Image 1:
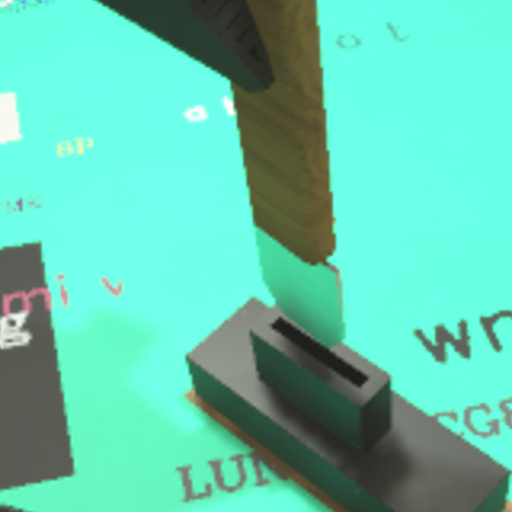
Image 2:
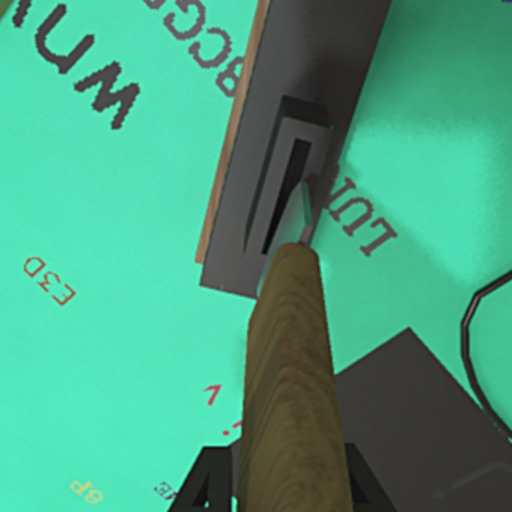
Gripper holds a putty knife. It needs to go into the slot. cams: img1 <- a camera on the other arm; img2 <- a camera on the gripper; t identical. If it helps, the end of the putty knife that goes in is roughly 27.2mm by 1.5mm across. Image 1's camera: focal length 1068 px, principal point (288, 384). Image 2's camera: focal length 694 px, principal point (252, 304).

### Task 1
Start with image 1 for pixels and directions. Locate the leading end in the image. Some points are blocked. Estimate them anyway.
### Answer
(305, 329)

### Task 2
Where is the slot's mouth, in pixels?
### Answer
(318, 351)

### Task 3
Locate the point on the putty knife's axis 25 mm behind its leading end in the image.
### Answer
(297, 260)

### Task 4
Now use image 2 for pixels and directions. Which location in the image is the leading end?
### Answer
(281, 223)

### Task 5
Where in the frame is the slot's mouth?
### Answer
(285, 200)

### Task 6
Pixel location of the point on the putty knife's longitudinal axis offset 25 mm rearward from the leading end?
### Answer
(282, 272)

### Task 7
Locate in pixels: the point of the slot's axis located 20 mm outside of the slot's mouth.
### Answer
(286, 234)

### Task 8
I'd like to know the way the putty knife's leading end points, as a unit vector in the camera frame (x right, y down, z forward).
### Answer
[0.03, -0.49, 0.87]

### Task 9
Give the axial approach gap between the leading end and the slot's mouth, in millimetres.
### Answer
5.5

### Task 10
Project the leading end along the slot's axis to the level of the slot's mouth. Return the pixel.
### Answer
(280, 214)

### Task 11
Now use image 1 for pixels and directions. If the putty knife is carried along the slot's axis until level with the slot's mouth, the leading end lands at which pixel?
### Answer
(307, 343)

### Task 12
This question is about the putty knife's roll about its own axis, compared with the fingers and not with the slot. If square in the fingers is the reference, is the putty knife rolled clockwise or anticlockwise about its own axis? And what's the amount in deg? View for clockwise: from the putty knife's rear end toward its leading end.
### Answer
21° clockwise

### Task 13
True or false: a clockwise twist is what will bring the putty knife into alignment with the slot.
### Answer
False

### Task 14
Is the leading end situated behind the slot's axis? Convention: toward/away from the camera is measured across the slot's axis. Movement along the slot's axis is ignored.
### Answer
yes

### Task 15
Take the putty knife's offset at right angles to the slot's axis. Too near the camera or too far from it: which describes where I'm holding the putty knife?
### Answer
Too far from it.

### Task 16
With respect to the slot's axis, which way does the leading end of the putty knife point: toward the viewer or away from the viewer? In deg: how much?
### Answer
0°

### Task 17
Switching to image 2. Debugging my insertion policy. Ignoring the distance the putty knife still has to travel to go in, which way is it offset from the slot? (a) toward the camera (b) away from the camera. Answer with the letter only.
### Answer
b
